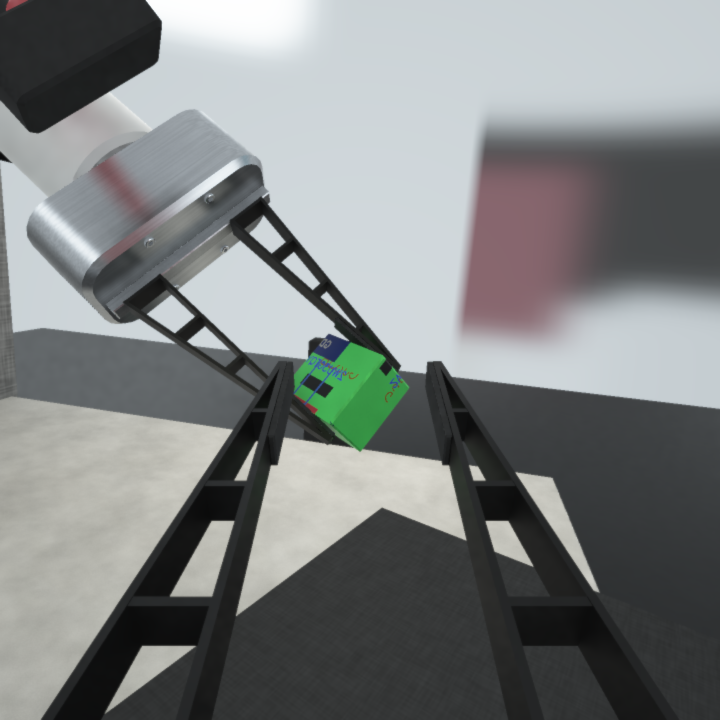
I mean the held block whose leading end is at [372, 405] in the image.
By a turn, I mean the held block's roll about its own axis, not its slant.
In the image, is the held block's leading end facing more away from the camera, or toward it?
Toward
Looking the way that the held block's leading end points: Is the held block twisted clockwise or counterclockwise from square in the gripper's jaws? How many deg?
9 degrees clockwise
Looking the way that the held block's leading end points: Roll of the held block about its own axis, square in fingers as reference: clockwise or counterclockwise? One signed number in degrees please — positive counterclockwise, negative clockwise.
-9
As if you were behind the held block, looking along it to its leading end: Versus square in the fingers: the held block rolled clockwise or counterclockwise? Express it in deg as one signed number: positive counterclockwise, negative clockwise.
-9
